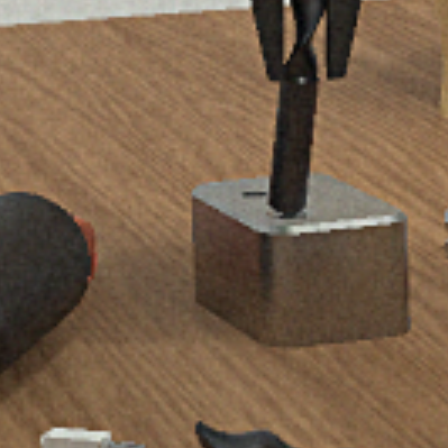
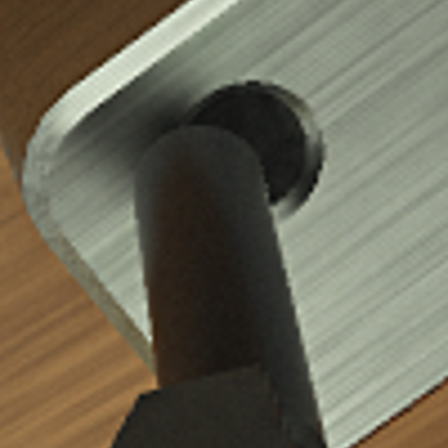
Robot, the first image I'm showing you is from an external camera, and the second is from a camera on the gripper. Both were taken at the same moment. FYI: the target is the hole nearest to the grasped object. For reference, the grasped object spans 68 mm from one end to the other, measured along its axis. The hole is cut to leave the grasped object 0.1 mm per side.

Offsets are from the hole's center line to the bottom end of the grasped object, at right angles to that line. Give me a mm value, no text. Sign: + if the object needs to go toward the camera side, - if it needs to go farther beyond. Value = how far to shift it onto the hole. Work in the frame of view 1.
-3.7

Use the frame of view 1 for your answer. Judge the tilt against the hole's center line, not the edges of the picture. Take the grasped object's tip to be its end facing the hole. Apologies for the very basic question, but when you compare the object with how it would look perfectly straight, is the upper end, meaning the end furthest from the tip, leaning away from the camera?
No

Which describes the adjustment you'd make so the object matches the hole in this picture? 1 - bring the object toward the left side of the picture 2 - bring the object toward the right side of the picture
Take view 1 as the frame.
2

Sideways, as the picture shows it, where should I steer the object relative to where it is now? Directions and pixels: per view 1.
Further right

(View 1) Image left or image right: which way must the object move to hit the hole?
Image right

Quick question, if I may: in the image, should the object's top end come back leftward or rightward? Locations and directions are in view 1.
It should come back 7° leftward.

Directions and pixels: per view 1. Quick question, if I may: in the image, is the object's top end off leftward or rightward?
It is off 7° rightward.

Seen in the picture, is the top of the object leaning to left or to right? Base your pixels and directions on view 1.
right
